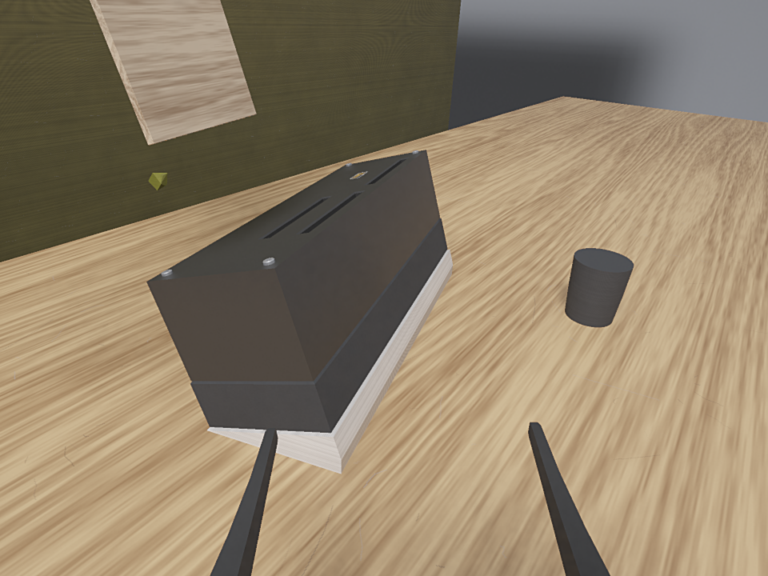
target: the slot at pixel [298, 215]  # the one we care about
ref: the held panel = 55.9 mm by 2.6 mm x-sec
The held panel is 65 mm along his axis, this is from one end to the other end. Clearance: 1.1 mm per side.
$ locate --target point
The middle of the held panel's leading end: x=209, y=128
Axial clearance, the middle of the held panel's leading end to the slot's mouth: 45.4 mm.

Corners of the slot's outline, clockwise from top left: x=259, y=238, x=322, y=197, x=330, y=196, x=269, y=237
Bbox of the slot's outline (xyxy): [259, 196, 330, 238]
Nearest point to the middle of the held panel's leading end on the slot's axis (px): x=266, y=111
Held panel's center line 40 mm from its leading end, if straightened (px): x=165, y=4
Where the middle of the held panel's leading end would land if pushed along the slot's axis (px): x=250, y=245

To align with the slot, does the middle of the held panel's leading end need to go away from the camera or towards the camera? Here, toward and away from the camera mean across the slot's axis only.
Away

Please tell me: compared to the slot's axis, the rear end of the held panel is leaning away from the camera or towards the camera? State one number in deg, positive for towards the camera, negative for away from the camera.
0

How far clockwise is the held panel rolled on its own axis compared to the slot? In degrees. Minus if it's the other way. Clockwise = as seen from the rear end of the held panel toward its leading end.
+2

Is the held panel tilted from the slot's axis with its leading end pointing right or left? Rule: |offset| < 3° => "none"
none

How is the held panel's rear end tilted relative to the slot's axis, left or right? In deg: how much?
0°
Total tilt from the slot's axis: 0°
